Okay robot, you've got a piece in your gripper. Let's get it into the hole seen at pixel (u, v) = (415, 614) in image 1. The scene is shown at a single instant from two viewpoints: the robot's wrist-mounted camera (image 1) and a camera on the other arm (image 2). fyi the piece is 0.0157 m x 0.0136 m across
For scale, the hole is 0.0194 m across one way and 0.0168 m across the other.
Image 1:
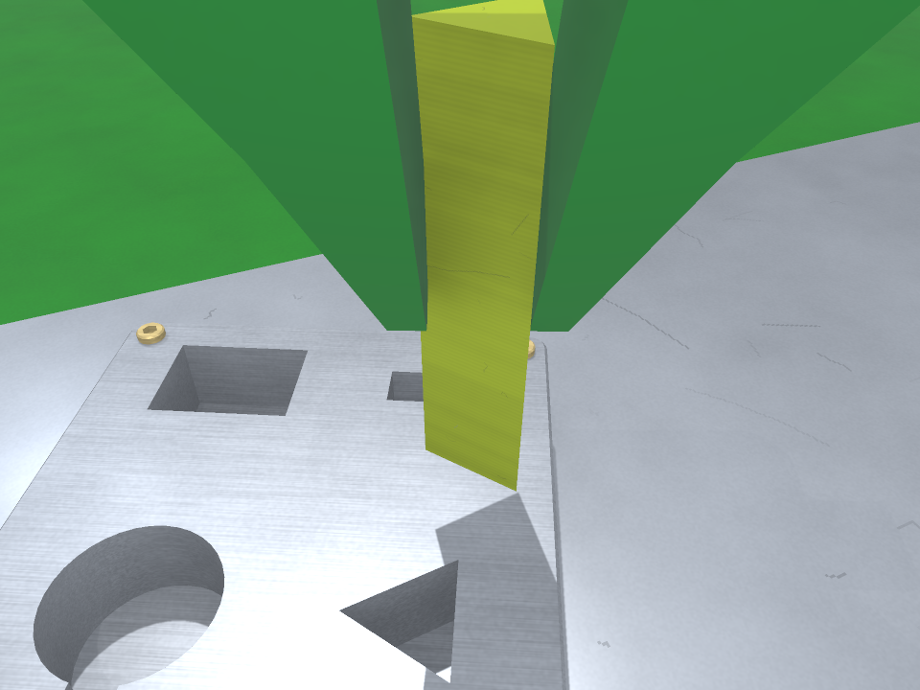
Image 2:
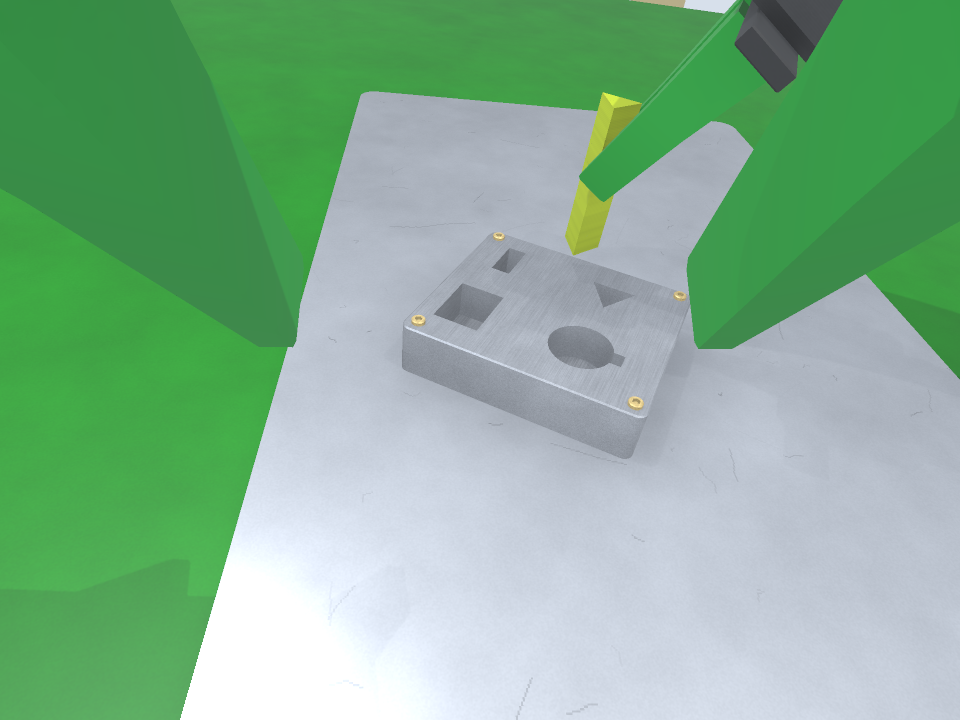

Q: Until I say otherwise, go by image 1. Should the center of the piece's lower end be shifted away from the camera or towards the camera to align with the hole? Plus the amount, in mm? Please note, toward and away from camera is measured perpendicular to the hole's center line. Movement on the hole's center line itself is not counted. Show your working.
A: Image 1: tip at [484, 450], hole at [415, 614]
Image 2: tip at [578, 246], hole at [610, 294]
Let g be the gap along the axis, d the offset away from image 1's camera, and s the offset to the right in image 1
s ≈ 10.2 mm
In image 1 it looks 23.0 mm out along the axis: 0.52 g + 0.85 d - 0.07 s = 23.0
In image 2 it looks 17.1 mm out along the axis: 0.84 g + 0.04 d + 0.54 s = 17.1
Solving: g = 12.8 mm, d = 20.0 mm
Answer: towards, 20.0 mm

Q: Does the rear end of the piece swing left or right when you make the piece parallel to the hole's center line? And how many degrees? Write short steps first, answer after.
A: Tip at [484, 450]
50 mm back along its center line: [495, 150]
If it were straight, that would be at [496, 142]
The difference has a component of 1.7 px left
At about 9.0 px/mm, that's 1.7 / 9.0 = 0.2 mm
Its rear end leans asin(0.2 / 50) = 0° that way
Answer: 0°

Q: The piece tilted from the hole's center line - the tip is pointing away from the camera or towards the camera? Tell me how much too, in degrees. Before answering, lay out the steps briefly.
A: If it were straight, the piece would be seen about 43° from end-on
It's seen about 41° from end-on
Its rear end leans 43 - 41 = 2° towards the camera, so its tip points away from the camera
Answer: away, 2°

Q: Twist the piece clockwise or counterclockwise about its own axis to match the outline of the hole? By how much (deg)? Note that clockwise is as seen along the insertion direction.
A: clockwise, 3°
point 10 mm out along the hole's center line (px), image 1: [413, 574]
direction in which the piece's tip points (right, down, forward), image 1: [0.00, 0.75, 0.66]
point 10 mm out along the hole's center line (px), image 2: [616, 275]
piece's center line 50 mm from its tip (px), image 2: [609, 137]
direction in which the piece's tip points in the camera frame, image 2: [-0.14, 0.74, 0.66]
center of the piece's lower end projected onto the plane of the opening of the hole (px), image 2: [572, 270]
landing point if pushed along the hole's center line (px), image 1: [482, 503]

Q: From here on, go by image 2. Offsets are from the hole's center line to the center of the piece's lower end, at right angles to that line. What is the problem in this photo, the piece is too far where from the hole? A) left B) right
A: A

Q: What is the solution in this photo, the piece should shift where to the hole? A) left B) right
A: B
